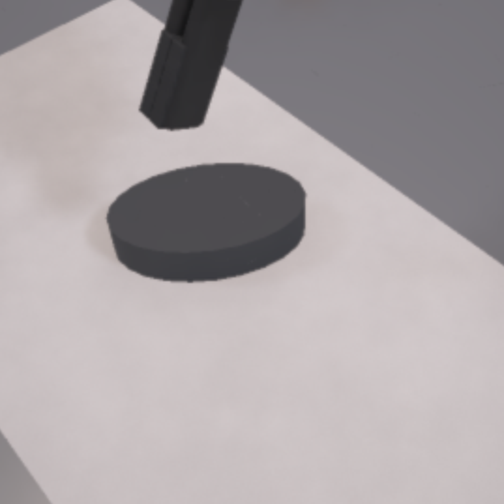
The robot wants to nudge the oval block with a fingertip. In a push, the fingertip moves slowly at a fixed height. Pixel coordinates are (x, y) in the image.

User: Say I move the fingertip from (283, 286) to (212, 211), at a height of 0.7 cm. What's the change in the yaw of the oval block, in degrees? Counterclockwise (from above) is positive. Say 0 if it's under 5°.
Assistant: 31
